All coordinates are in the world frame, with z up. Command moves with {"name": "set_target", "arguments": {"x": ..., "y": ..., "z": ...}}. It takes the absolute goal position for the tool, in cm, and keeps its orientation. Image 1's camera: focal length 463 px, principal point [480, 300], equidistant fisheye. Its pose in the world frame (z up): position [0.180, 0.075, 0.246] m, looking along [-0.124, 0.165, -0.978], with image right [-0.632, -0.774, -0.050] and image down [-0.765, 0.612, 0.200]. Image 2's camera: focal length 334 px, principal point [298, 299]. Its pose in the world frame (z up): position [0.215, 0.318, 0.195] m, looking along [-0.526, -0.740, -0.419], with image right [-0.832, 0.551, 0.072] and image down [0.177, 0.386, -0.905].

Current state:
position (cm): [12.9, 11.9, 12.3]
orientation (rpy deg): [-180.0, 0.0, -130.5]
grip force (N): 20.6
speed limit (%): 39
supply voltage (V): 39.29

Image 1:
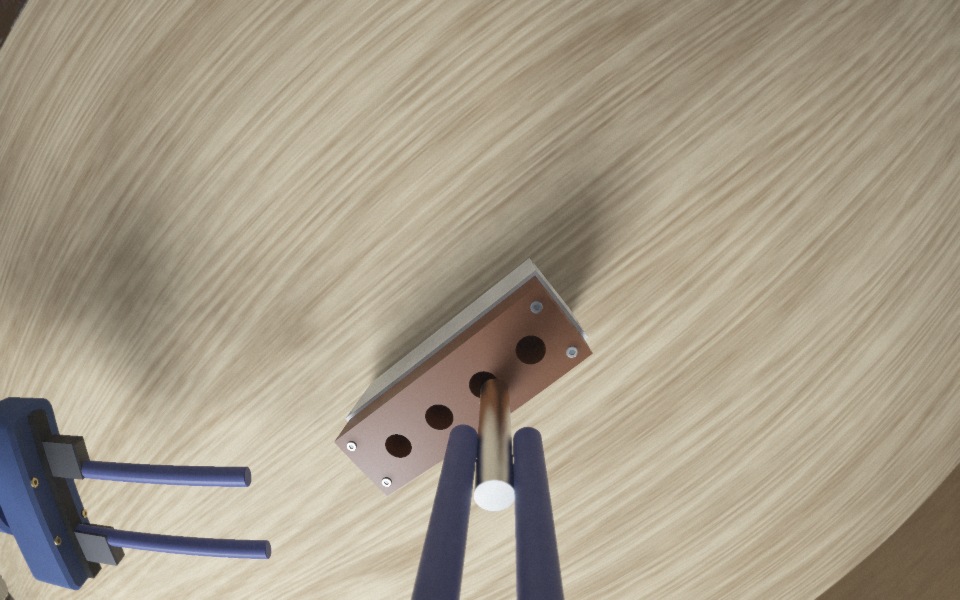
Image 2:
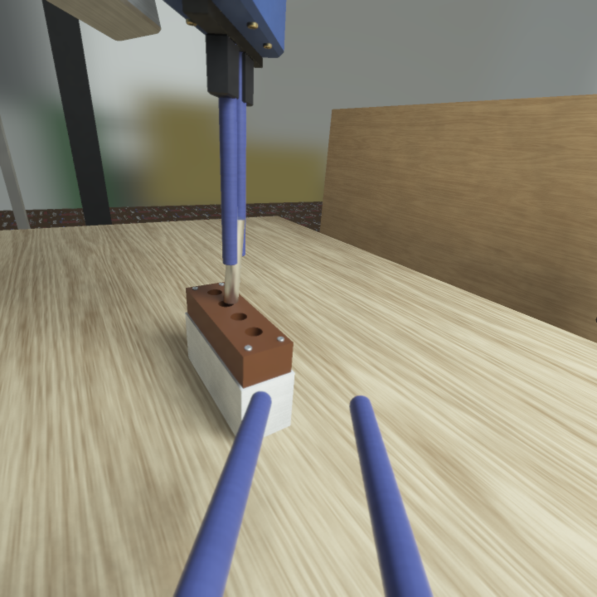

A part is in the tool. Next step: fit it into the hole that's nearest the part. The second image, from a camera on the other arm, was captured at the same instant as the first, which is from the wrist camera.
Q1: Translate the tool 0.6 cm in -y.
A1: {"name": "set_target", "arguments": {"x": 12.9, "y": 11.3, "z": 12.3}}
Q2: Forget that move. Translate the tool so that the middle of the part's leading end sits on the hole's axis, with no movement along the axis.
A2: {"name": "set_target", "arguments": {"x": 13.3, "y": 12.1, "z": 12.3}}
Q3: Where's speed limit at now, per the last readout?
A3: 39%
